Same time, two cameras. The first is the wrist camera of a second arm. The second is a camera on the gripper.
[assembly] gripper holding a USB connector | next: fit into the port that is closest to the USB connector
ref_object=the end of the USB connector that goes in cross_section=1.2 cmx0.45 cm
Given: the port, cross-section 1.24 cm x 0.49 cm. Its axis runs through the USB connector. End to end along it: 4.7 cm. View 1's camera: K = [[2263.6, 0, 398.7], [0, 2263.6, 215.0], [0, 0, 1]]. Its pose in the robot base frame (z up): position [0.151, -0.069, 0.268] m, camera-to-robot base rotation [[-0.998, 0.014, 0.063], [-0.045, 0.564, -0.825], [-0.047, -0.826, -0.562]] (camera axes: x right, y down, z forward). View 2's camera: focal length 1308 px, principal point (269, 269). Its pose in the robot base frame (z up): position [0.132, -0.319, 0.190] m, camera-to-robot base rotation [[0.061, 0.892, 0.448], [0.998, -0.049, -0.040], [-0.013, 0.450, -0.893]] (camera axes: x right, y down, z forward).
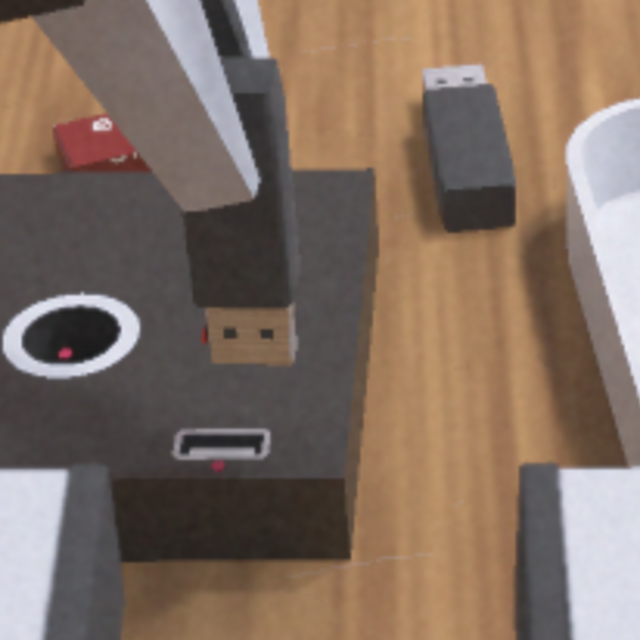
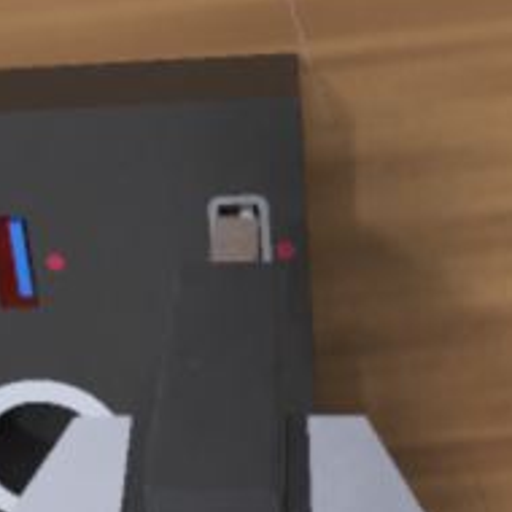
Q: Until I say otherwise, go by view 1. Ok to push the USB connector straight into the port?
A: Not yet. Turn the USB connector 3° counterclockwise, as seen from its rear end. Move the USB connector 6 mm left and 2 mm away from the camera. Then push it straight in.

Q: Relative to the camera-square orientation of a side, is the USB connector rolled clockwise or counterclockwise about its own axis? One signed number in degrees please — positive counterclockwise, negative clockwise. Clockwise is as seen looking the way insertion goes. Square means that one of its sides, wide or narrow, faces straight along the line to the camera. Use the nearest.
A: -13
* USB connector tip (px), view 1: (254, 355)
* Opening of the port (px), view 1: (221, 444)
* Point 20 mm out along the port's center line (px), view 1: (209, 338)
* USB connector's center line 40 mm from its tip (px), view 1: (229, 121)
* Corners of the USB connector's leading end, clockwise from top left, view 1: (216, 345), (297, 347), (293, 366), (211, 364)
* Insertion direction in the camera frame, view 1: [0.05, 0.83, 0.56]
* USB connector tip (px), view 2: (237, 268)
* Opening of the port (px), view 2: (241, 251)
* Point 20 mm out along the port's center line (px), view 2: (235, 335)
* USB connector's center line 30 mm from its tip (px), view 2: (224, 428)
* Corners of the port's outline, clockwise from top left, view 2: (216, 204), (258, 202), (265, 296), (224, 298)
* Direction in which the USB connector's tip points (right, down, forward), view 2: [0.01, -0.45, 0.89]
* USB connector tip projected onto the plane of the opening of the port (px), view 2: (242, 202)
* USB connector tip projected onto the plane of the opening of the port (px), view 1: (263, 446)
